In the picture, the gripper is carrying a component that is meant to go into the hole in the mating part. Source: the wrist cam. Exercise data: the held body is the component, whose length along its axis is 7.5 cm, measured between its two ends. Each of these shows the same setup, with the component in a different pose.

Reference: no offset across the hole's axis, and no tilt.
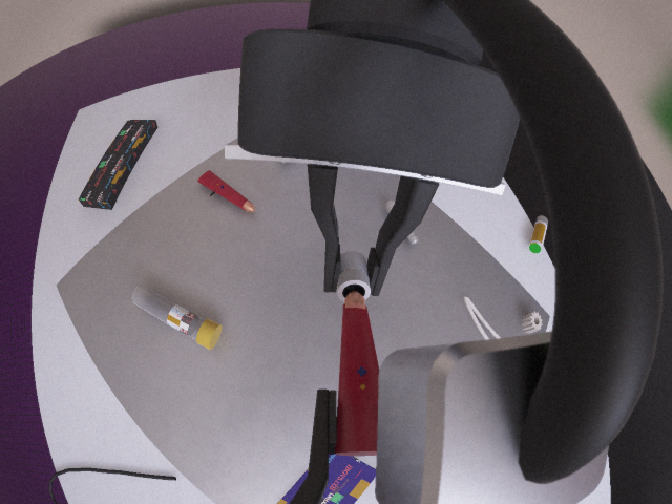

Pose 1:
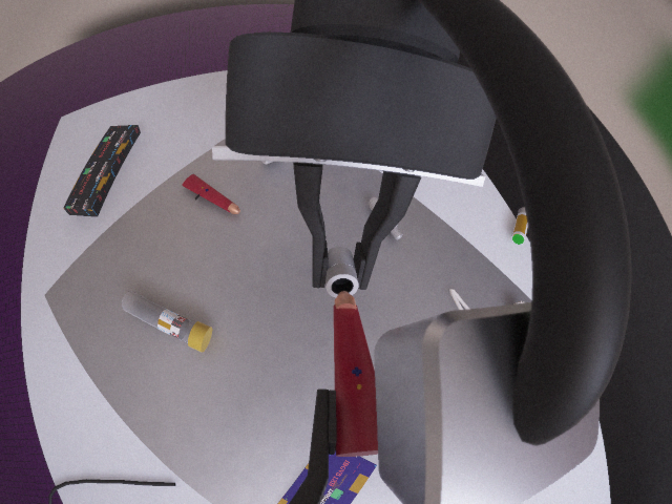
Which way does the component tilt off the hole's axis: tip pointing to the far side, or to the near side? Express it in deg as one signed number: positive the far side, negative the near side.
0
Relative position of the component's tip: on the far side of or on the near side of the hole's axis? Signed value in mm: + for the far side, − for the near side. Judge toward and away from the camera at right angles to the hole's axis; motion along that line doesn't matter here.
-0.1

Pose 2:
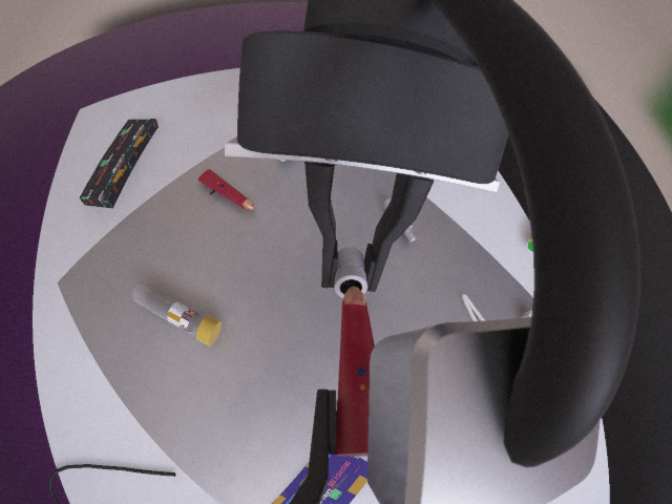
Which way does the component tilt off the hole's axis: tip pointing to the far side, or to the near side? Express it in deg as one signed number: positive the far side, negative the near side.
-3
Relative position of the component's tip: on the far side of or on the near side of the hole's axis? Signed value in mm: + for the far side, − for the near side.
-3.0

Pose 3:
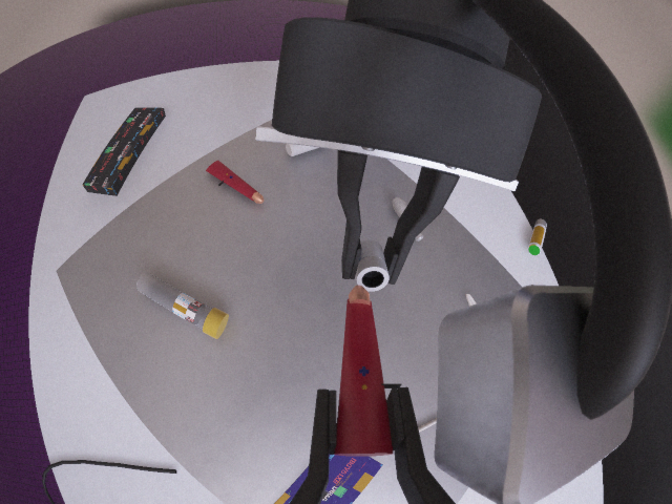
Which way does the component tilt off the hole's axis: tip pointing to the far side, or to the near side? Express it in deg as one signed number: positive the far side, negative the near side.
-4
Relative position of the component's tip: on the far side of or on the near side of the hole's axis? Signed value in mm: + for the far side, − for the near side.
-2.0
